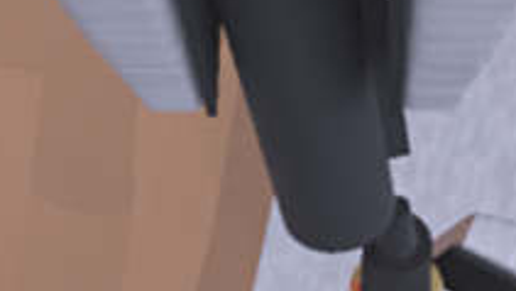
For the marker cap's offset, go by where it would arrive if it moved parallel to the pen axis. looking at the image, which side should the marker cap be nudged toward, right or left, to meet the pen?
right
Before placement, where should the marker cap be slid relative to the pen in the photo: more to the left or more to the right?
It should be slid more to the right.
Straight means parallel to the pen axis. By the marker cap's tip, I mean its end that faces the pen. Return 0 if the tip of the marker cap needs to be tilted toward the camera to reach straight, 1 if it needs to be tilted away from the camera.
1
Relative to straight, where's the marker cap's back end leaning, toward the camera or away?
It's leaning away from the camera.
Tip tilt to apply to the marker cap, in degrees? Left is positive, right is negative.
+6°
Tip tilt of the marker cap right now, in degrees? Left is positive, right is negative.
-6°
